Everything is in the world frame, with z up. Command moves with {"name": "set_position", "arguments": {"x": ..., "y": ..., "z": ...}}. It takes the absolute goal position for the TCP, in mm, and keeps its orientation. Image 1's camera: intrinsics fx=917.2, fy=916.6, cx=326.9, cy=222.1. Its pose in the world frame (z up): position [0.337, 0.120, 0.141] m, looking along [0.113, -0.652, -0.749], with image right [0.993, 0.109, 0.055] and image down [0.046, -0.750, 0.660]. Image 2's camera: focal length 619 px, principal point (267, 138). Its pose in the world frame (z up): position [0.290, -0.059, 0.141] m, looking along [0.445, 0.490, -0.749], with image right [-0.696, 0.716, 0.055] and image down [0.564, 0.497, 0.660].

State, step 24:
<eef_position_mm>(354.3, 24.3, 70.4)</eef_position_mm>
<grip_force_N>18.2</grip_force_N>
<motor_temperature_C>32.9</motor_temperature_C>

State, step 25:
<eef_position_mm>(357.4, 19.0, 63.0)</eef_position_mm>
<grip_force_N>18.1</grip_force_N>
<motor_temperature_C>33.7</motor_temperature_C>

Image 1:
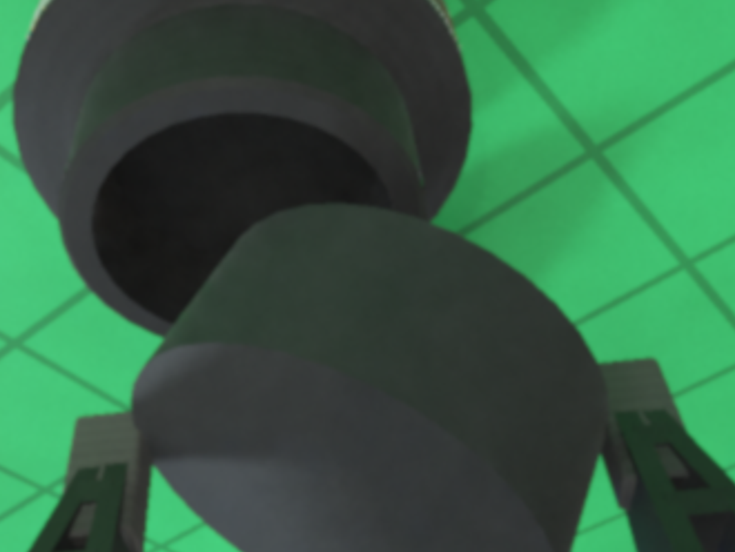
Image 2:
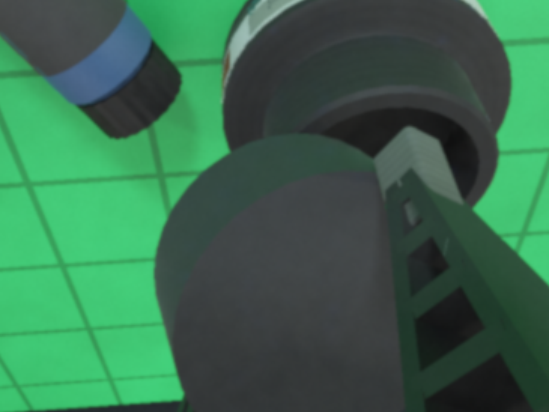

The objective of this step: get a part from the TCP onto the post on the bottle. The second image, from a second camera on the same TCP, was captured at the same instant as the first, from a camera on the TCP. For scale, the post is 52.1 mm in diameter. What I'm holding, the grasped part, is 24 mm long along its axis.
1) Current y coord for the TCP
19.0

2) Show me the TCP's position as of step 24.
(354.3, 24.3, 70.4)

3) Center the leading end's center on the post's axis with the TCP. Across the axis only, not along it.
{"name": "set_position", "arguments": {"x": 334.8, "y": 29.0, "z": 63.0}}

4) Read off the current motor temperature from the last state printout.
33.7 C
